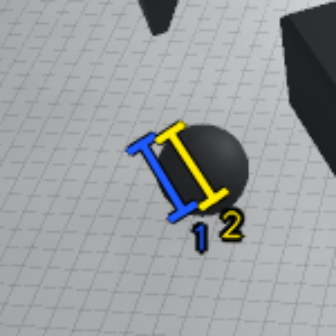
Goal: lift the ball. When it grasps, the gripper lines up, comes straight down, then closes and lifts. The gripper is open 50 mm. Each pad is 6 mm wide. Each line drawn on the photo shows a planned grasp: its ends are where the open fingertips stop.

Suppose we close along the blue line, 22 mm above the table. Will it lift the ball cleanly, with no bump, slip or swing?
No
